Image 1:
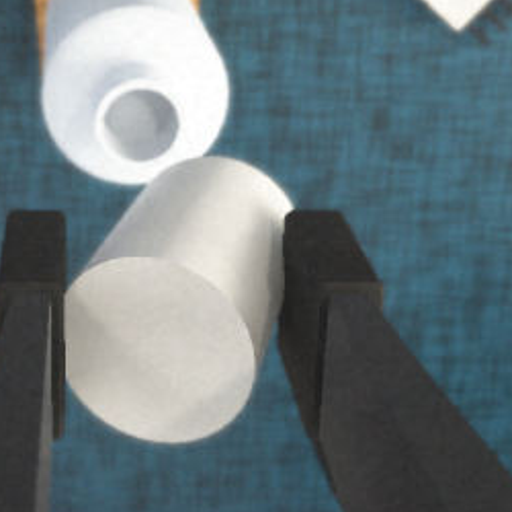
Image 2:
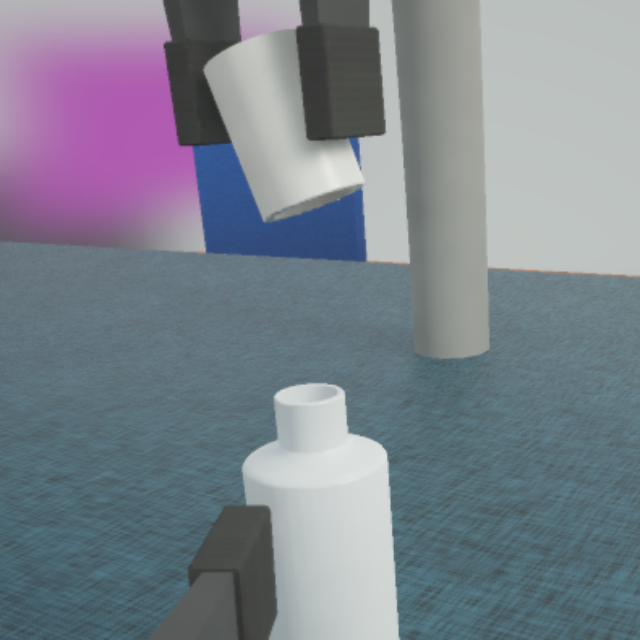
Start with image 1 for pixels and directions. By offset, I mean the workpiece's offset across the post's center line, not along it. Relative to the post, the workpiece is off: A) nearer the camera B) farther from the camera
B
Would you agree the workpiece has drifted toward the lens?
No
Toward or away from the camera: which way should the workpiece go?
Toward the camera
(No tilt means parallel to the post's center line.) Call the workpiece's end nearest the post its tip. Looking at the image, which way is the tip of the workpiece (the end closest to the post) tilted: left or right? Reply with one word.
right
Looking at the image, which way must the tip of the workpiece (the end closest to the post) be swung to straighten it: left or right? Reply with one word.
left
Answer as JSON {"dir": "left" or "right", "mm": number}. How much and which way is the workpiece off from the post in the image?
{"dir": "right", "mm": 6.5}
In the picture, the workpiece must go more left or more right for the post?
More left
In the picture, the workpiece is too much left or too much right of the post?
Too much right
